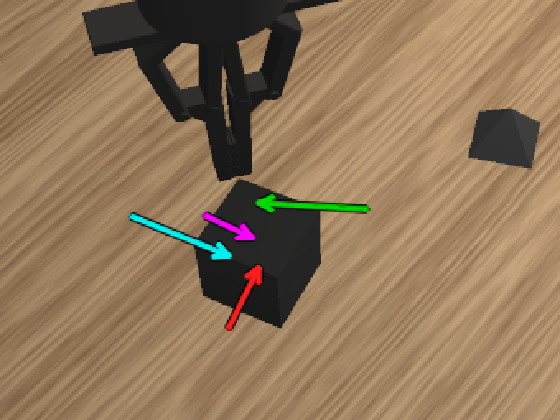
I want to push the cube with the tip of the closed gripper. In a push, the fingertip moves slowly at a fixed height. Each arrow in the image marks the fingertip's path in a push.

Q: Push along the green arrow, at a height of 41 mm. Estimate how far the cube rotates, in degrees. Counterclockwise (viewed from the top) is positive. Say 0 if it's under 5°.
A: 37

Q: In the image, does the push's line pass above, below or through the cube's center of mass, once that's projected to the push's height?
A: Above it

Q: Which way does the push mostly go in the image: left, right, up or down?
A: left

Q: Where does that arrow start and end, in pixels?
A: From (366, 209) to (259, 202)
